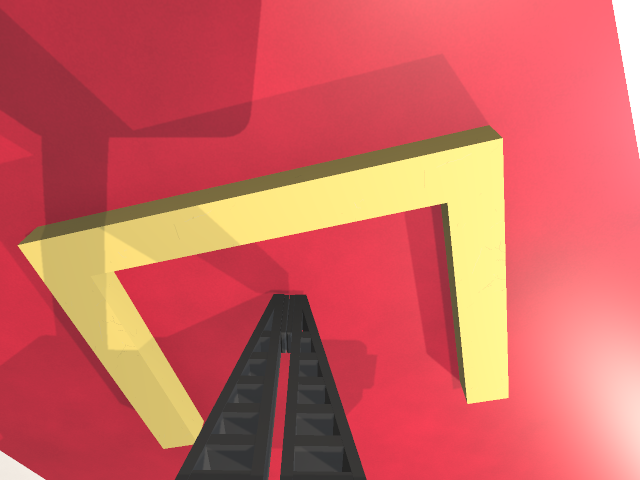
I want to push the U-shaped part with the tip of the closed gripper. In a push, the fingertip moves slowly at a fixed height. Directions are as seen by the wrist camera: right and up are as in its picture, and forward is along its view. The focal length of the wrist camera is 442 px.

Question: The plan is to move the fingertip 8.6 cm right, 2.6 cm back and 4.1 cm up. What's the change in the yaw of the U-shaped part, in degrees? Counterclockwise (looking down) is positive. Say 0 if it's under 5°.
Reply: 0

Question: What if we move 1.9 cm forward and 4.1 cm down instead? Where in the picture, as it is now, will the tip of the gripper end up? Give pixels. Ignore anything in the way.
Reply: [293, 390]
